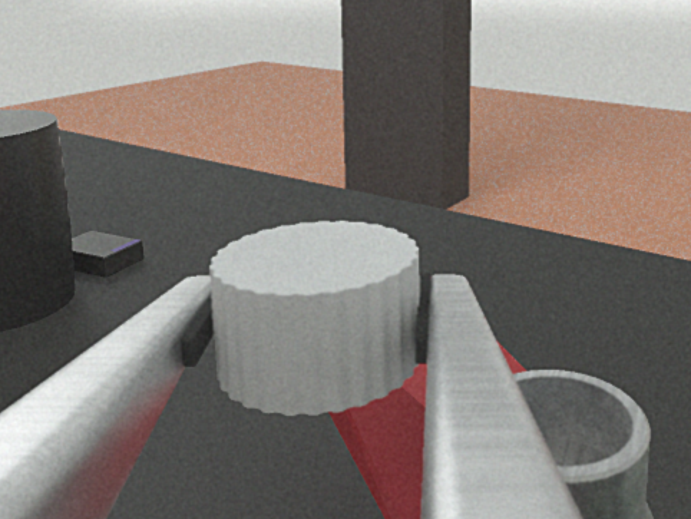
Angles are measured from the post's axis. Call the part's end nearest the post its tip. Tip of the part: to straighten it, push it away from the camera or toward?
Away
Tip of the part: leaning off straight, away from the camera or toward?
Toward
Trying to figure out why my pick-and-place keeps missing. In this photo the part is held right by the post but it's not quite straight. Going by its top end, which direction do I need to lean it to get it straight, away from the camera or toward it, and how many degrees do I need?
Toward the camera, 2°
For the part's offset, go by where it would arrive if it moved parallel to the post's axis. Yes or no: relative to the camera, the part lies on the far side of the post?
Yes
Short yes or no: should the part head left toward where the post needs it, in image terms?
No
